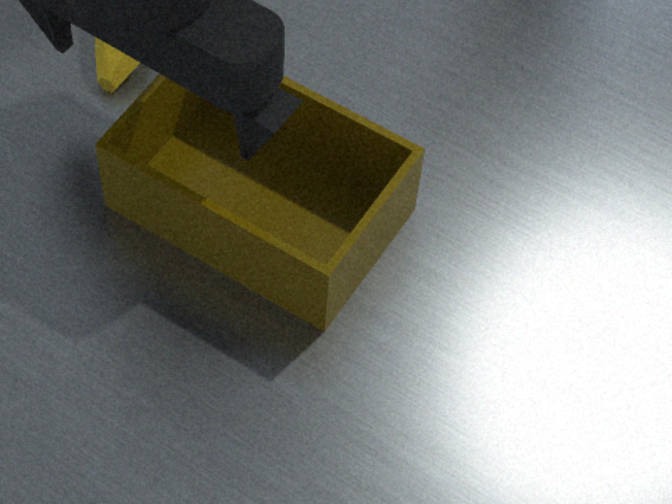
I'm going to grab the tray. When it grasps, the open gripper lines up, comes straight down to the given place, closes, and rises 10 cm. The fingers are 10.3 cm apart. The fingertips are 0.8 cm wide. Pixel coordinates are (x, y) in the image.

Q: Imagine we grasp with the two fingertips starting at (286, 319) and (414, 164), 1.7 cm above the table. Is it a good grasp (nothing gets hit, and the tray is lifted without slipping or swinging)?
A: Yes.
